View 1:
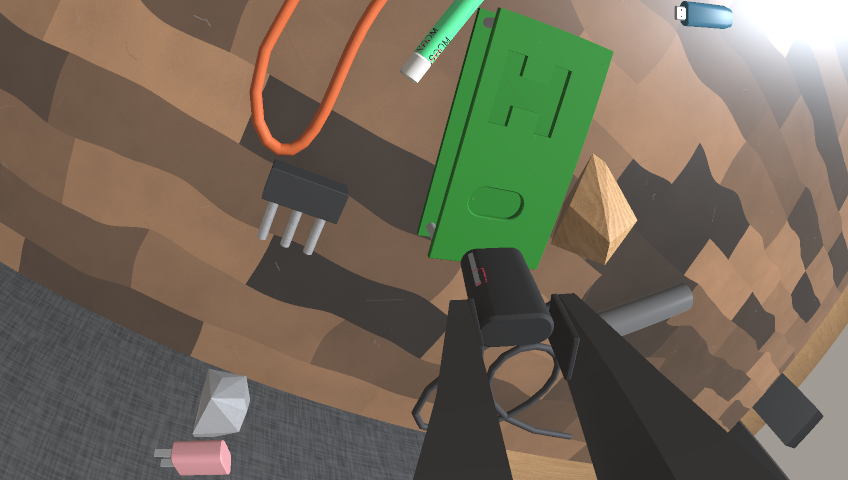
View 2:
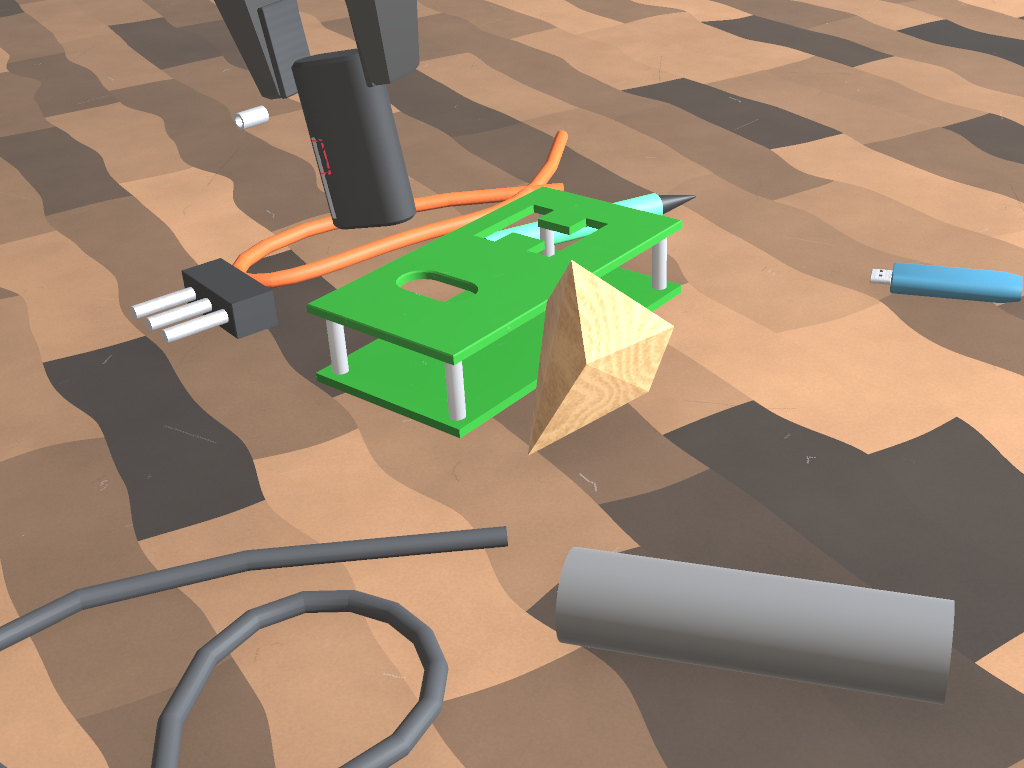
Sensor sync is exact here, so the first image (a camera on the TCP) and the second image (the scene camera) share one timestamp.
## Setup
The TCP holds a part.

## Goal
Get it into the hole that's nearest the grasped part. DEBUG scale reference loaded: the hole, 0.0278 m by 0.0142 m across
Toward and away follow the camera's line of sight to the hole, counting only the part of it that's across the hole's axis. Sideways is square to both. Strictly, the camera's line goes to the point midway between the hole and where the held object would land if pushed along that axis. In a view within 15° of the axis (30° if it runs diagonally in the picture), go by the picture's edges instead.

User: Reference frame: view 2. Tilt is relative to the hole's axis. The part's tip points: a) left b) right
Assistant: b

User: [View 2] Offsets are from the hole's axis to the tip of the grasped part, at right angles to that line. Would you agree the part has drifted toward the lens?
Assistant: Yes

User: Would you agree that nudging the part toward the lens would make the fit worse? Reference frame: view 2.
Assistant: Yes

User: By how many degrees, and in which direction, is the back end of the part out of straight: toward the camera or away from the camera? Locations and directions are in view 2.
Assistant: 8°, away from the camera

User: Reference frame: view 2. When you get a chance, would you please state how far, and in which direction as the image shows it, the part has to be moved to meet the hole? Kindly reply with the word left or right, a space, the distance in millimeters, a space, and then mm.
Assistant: right 16.3 mm
